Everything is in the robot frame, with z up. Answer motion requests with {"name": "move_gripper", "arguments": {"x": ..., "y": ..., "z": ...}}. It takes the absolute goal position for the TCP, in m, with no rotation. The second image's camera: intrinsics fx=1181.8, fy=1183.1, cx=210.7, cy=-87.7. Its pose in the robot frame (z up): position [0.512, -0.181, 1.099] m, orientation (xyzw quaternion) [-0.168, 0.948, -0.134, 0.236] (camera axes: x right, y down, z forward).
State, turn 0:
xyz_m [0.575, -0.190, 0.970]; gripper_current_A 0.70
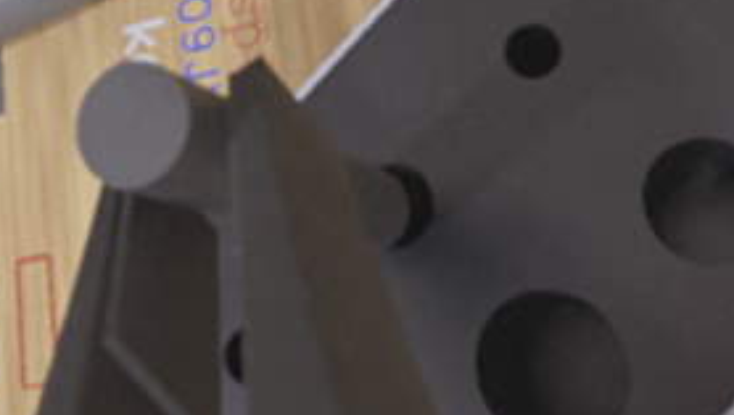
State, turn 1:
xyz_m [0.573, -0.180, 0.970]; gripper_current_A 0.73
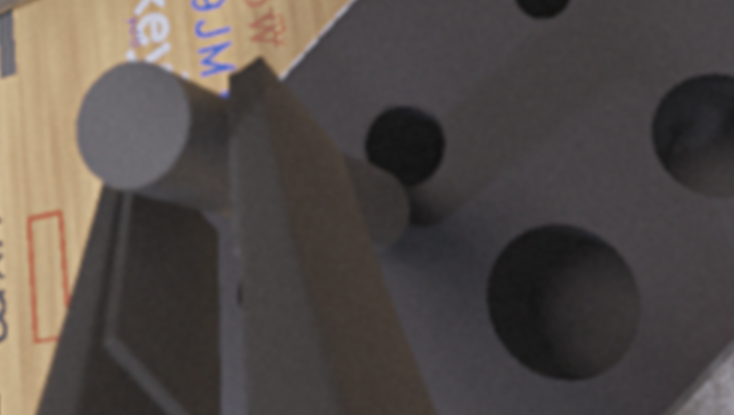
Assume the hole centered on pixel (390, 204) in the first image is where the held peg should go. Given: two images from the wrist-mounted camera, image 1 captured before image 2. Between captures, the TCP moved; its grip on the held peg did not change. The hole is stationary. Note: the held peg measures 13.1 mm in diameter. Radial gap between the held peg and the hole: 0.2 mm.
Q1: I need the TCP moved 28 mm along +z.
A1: {"name": "move_gripper", "arguments": {"x": 0.573, "y": -0.180, "z": 0.998}}
